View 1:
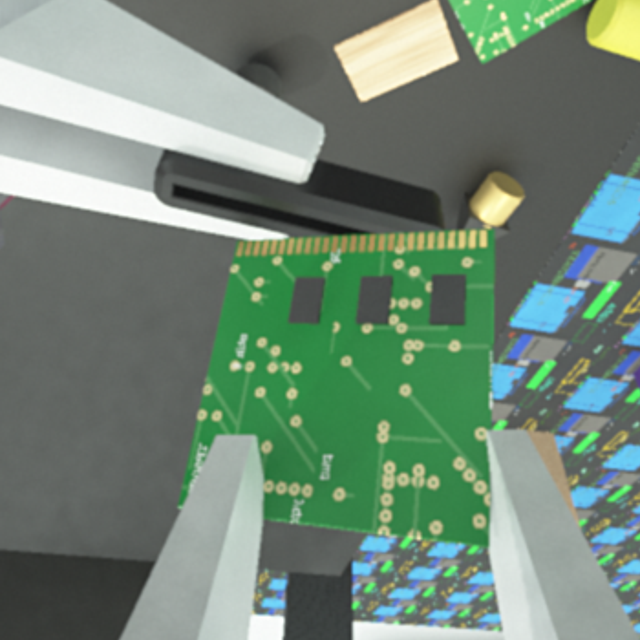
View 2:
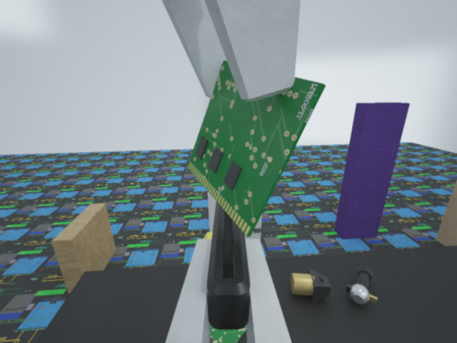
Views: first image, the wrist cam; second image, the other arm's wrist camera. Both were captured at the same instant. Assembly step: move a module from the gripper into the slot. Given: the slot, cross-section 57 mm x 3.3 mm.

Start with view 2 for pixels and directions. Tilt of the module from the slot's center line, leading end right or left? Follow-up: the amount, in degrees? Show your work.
Leading end at (212, 195)
30 mm back along its center line: (237, 133)
If it were straight, that would be at (210, 128)
The difference has a component of 26.7 px right
At about 2.47 px/mm, that's 26.7 / 2.47 = 10.8 mm
Its back end leans asin(10.8 / 30) = 21° that way, so its leading end points left
Answer: 21° left

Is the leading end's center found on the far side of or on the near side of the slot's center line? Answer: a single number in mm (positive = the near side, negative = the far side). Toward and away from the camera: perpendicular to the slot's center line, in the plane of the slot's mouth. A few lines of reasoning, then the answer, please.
View 2: leading end at (212, 195), slot at (228, 224)
View 1: leading end at (357, 236), slot at (303, 222)
Let g be the gap along the axis, d the offset away from view 2's camera, and s the offset to the right in view 2
s ≈ -6.6 mm
In view 2 it looks 12.6 mm out along the axis: 0.84 g + 0.54 d + 0.02 s = 12.6
In view 1 it looks 11.3 mm across the axis (right is positive): 0.99 d - 0.15 s = 11.3
Solving: g = 8.5 mm, d = 10.4 mm
Answer: -10.4

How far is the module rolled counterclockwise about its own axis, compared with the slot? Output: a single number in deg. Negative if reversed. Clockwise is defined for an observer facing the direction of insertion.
34

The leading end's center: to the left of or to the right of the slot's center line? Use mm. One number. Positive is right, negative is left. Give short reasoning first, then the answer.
Leading end at (212, 195), slot at (228, 224)
Gap along the axis ≈ 8.5 mm
Pushed straight in, it lands at (213, 212)
Its miss has a component of 15.0 px left
Scale that way ≈ 2.27 px/mm
Offset = 15.0 / 2.27 = 6.6 mm
Answer: -6.6

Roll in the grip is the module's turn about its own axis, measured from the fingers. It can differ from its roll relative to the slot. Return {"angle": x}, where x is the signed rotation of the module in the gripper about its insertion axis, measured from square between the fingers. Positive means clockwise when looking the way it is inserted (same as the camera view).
{"angle": -15}

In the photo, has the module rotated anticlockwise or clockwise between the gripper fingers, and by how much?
It has rotated 15° anticlockwise between the fingers.

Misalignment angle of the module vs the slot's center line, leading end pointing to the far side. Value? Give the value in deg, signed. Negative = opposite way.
1

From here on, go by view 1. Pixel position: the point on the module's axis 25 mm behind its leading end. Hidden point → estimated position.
(342, 352)

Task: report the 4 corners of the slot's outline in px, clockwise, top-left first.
(173, 184), (425, 246), (419, 256), (172, 196)

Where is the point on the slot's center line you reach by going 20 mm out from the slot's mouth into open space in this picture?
(298, 288)

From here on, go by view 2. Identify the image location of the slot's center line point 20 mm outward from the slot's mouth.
(228, 180)

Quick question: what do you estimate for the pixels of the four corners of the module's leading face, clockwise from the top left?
(187, 167), (190, 168), (249, 235), (245, 236)

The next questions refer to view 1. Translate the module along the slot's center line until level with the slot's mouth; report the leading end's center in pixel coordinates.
(356, 210)

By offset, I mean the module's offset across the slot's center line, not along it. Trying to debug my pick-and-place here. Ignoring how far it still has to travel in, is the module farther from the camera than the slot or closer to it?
Closer

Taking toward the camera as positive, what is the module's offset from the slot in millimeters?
4.2 mm
